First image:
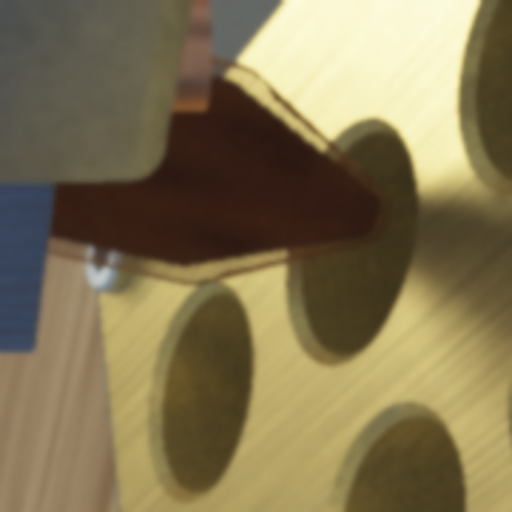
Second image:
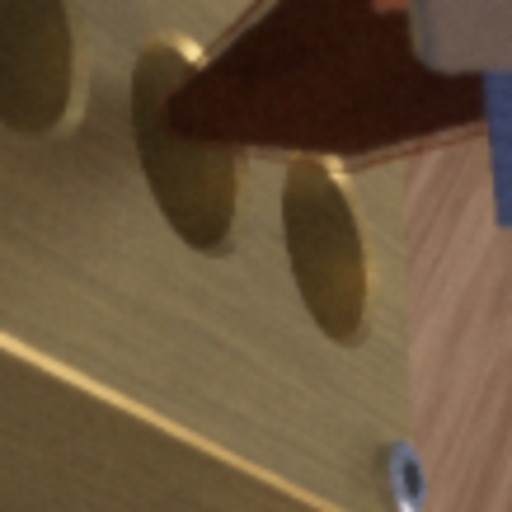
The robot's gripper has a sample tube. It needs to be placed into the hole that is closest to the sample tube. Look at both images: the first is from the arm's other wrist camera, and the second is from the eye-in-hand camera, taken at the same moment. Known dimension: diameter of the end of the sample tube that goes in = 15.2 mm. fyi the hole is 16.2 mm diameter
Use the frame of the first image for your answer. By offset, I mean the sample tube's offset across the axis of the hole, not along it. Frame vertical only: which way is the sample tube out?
Toward the top
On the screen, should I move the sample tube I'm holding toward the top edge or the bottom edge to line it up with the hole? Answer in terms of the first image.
bottom
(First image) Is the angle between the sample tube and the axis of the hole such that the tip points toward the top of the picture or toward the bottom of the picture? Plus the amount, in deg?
Down, 3 deg
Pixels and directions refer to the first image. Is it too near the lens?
Yes
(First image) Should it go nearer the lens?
No
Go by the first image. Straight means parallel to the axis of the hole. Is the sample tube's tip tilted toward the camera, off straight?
No.
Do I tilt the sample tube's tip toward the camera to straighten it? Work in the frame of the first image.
Yes.
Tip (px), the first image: (374, 216)
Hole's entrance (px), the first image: (348, 242)
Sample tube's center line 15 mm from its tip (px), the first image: (195, 171)
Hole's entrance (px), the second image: (193, 144)
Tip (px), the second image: (169, 119)
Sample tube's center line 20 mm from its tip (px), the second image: (394, 50)
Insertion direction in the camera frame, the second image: [-0.92, 0.15, 0.36]
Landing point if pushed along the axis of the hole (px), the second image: (166, 120)
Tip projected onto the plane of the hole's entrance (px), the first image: (378, 217)
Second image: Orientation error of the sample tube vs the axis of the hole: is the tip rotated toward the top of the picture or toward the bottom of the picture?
Down
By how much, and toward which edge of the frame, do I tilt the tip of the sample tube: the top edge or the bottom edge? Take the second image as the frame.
2° toward the top edge
